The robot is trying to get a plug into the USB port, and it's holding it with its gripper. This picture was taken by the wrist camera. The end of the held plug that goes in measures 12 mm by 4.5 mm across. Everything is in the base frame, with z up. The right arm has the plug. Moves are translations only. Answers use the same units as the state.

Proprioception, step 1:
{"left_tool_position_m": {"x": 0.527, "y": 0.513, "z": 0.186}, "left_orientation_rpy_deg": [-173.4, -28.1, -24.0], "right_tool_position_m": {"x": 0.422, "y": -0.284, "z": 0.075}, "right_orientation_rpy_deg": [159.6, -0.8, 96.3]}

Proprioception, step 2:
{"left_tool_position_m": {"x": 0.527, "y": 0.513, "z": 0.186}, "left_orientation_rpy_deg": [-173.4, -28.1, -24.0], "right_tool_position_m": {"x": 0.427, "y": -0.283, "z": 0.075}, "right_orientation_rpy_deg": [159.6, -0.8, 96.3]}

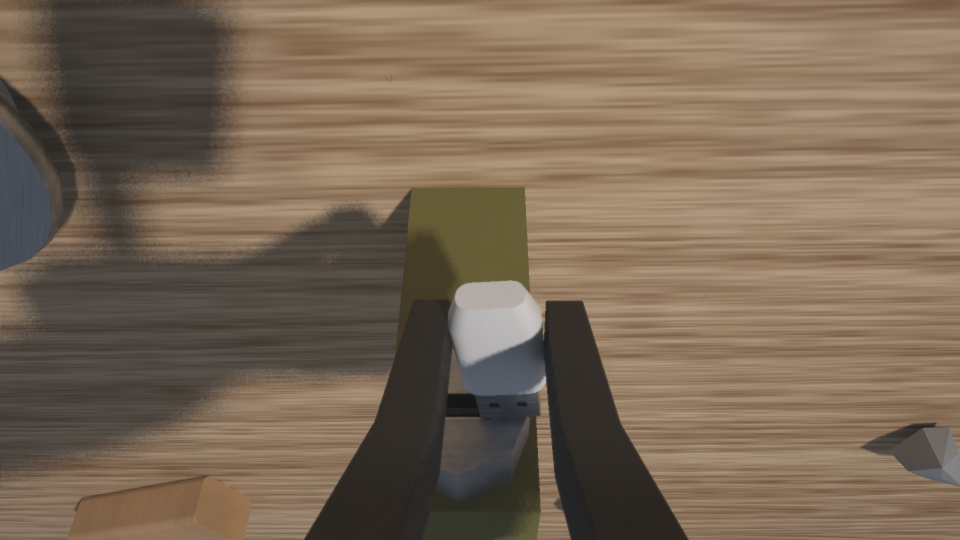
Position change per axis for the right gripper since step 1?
{"x": 0.005, "y": 0.001, "z": 0.000}

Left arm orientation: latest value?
[-173.4, -28.1, -24.0]

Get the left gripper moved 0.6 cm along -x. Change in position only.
{"x": -0.006, "y": 0.000, "z": 0.000}
